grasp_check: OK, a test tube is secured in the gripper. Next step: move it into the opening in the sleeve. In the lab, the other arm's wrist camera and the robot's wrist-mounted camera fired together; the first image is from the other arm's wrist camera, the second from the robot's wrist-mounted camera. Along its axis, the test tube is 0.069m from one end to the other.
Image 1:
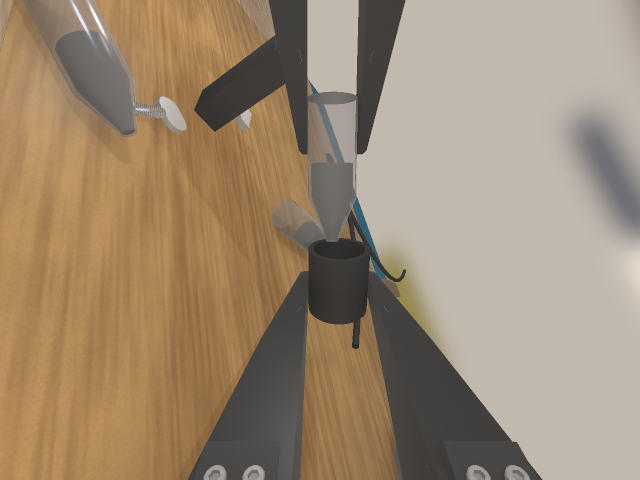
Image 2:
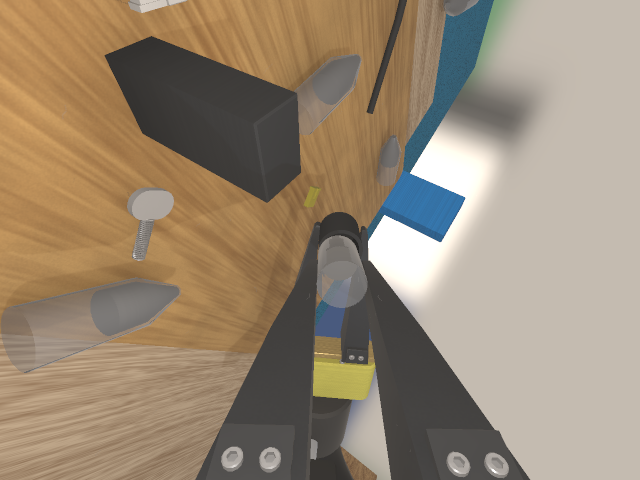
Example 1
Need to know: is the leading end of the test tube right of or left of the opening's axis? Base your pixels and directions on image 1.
Left
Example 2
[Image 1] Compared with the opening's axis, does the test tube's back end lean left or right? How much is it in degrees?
1 deg left
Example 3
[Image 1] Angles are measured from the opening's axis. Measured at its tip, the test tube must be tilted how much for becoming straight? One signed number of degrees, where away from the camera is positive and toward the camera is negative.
+10°
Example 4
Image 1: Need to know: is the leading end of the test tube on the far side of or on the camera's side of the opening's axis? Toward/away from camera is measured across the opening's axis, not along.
Far side
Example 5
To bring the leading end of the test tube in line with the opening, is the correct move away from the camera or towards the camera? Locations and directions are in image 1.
Towards
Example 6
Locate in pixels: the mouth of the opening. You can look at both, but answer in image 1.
(339, 248)
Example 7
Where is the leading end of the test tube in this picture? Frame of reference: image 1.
(331, 240)
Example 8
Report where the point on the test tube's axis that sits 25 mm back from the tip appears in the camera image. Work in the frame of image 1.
(331, 191)
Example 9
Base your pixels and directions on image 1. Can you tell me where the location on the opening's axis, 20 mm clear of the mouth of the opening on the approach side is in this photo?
(340, 210)
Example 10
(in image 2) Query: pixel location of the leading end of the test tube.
(336, 244)
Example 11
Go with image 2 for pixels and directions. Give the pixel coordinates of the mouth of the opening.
(340, 250)
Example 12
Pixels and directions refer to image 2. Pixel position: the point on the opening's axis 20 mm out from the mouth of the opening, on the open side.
(341, 264)
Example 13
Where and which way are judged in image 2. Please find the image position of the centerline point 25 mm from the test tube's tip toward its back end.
(338, 256)
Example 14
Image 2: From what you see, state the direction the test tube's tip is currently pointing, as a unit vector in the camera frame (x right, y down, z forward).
[0.01, -0.26, 0.96]
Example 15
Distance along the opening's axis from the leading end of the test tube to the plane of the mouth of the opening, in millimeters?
2.2 mm
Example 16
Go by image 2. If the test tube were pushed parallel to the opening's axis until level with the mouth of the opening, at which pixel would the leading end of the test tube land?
(336, 243)
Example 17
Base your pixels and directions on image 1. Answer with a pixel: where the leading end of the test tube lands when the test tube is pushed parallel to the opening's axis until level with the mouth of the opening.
(331, 244)
